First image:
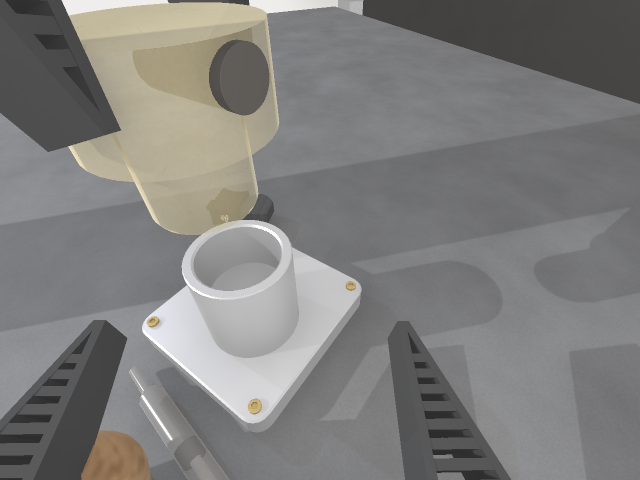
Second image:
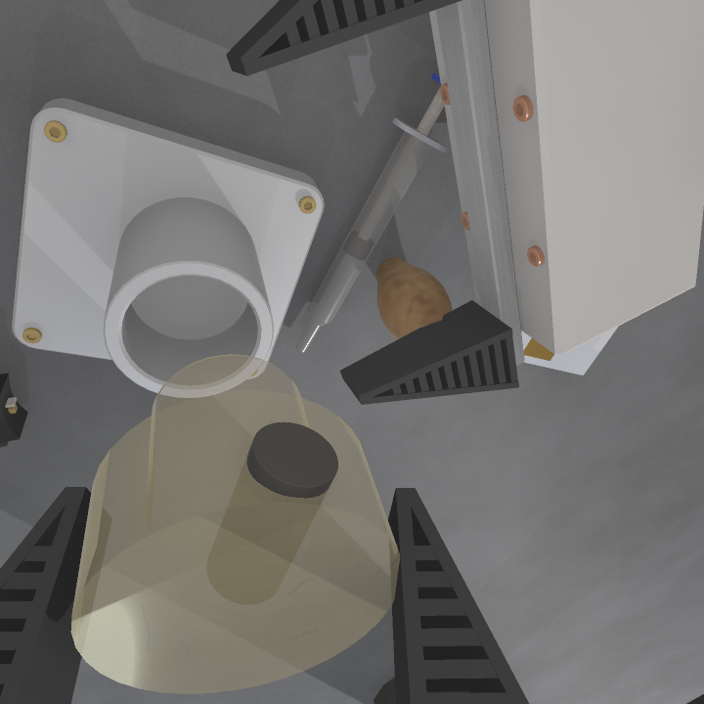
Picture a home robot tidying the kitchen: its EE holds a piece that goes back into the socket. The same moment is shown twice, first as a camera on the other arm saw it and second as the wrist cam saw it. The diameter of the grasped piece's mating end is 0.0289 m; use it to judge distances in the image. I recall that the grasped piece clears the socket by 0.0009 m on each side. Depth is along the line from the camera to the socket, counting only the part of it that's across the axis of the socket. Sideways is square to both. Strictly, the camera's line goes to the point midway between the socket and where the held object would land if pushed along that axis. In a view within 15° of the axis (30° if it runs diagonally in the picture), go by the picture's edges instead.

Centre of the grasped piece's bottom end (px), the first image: (207, 201)
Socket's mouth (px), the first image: (237, 254)
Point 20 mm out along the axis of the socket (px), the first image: (225, 209)
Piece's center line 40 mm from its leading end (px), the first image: (152, 36)
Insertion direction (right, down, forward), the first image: [0.02, 0.72, 0.69]
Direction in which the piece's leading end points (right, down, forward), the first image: [0.03, 0.72, 0.69]
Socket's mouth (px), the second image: (192, 335)
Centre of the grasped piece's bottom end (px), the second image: (228, 410)
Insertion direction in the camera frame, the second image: [-0.25, -0.57, 0.79]
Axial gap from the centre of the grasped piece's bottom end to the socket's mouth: 2.77 cm
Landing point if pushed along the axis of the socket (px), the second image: (220, 334)
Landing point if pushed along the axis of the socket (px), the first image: (228, 267)
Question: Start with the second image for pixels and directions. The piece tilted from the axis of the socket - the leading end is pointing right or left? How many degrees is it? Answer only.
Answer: 0 degrees
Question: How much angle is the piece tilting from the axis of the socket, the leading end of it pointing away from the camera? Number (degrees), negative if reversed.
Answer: -1
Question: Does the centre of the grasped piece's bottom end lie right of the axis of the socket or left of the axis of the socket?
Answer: Right
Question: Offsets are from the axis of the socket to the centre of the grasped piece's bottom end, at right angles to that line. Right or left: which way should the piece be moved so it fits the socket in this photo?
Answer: left
